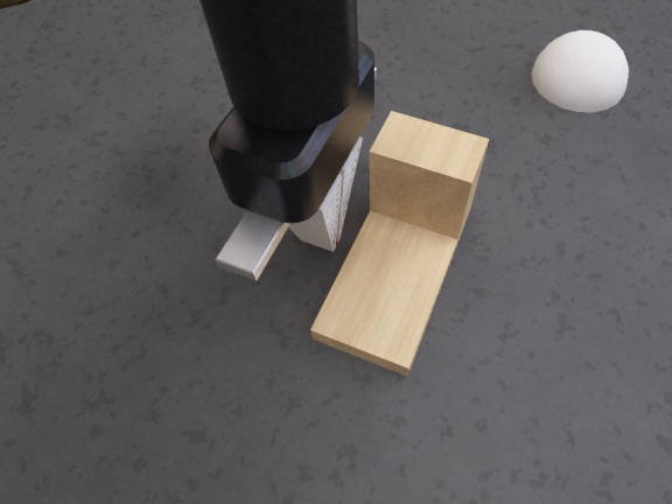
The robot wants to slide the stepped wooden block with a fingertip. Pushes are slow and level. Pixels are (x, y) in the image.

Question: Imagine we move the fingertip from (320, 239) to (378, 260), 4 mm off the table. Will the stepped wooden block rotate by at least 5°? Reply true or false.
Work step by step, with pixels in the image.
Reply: In the image, it goes mostly right.
The center of mass is at (412, 219). Projected to the push's height, it's at (410, 237).
The push's line passes below the center of mass.
Pushing right, below the center of mass, turns it counterclockwise.
Answer: true
